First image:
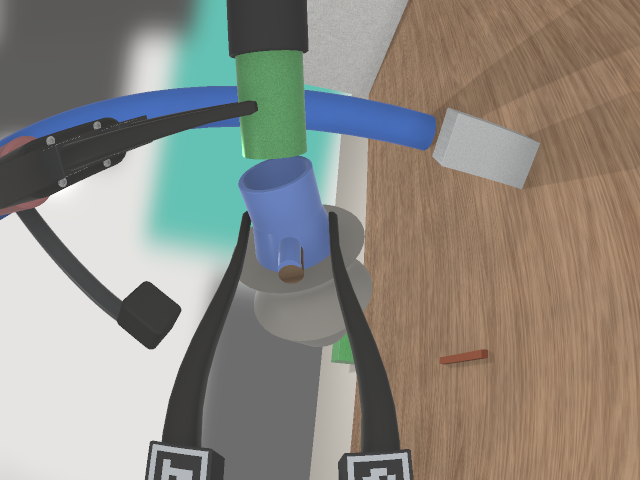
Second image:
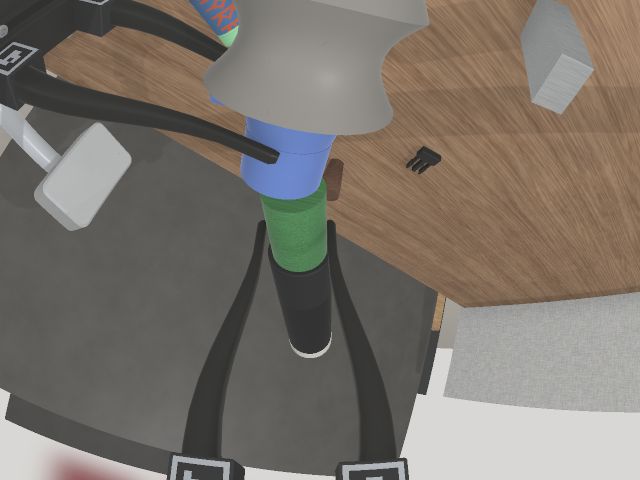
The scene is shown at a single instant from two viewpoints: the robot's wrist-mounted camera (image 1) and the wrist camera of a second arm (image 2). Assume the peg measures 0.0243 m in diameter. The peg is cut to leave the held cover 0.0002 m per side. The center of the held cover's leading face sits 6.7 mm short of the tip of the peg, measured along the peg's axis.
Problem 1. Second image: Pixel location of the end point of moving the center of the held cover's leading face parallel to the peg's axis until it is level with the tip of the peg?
[282, 187]

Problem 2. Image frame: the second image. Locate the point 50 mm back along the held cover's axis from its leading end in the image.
[313, 35]

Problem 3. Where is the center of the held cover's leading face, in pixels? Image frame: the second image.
[280, 173]

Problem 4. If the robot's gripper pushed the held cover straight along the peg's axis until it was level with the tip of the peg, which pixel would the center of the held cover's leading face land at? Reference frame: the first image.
[273, 154]

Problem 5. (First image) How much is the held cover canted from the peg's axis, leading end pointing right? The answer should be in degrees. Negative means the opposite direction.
-11.4

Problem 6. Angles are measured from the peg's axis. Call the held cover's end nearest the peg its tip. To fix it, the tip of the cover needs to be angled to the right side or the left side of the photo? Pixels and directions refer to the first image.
It needs to be angled to the right side.

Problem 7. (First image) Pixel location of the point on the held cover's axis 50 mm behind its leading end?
[304, 270]

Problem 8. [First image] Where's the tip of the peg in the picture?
[274, 152]

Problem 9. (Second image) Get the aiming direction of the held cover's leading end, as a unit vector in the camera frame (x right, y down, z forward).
[-0.24, 0.67, 0.70]

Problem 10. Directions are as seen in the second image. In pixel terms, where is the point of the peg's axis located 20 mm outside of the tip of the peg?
[288, 144]

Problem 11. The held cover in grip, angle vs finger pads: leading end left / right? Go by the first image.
Left

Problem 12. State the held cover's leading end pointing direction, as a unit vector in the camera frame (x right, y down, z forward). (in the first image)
[-0.20, -0.77, -0.60]

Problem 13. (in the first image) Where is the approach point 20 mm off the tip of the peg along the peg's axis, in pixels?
[278, 202]

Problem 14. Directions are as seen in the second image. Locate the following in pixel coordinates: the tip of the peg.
[292, 188]

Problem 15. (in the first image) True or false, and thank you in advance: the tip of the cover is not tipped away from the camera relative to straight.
True

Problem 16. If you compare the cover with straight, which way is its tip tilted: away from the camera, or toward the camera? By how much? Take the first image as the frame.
Toward the camera, 11.8 degrees

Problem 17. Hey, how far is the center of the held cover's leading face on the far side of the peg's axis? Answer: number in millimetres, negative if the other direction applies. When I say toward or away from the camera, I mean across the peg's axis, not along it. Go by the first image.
-3.9

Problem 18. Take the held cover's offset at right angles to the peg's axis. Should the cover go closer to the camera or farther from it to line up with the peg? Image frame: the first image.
Farther

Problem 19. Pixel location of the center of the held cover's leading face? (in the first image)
[274, 172]
